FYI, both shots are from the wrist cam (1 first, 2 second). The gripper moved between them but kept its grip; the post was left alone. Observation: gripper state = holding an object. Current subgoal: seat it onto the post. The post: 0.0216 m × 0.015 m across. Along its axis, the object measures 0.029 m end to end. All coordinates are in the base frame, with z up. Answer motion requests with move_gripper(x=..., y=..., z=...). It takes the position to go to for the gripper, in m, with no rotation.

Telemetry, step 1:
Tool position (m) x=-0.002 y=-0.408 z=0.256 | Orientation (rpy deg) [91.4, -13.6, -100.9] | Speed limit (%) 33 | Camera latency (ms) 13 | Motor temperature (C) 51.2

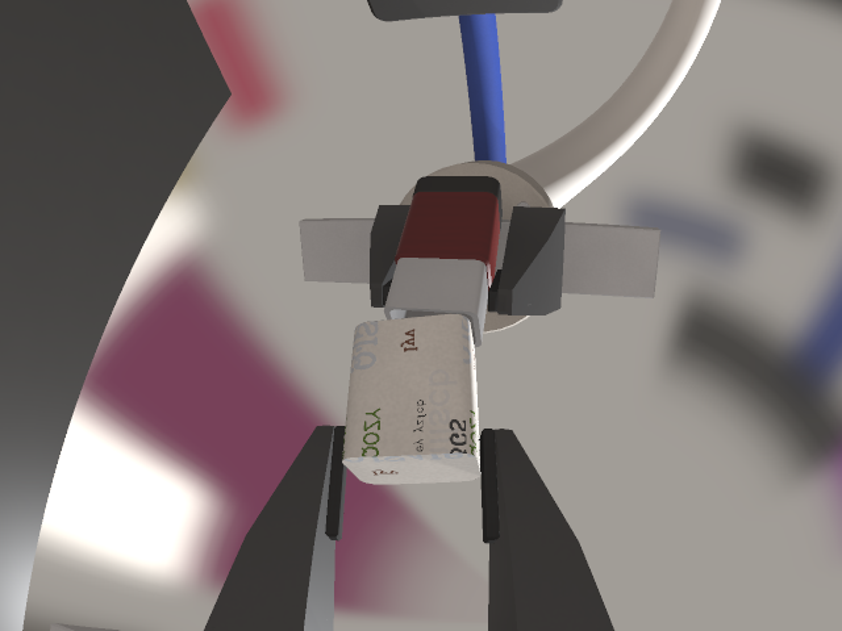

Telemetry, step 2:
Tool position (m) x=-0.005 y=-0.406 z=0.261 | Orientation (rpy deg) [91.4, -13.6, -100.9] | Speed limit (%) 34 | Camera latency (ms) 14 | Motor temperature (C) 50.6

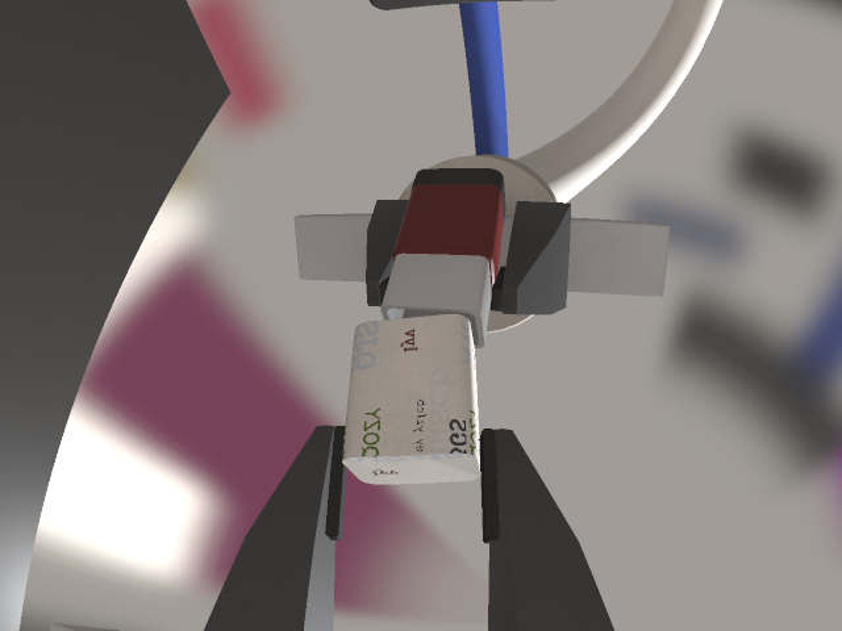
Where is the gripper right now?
x=-0.005 y=-0.406 z=0.261
